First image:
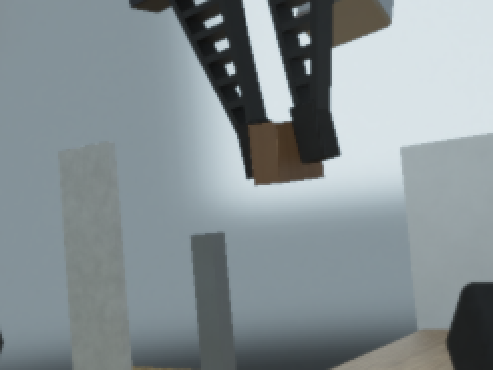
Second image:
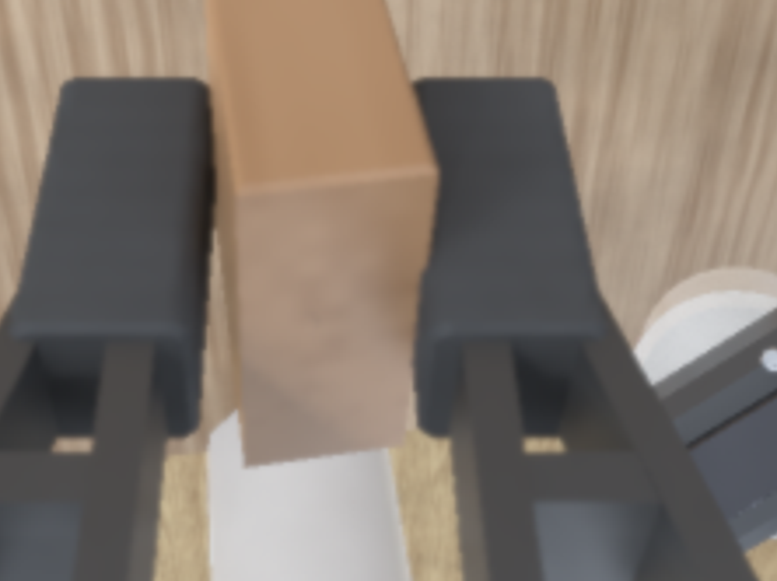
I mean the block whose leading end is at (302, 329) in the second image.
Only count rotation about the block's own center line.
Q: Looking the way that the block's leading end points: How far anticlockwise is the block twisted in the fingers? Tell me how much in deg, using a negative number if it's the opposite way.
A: +9
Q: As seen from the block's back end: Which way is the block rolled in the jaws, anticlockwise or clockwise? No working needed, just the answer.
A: Anticlockwise
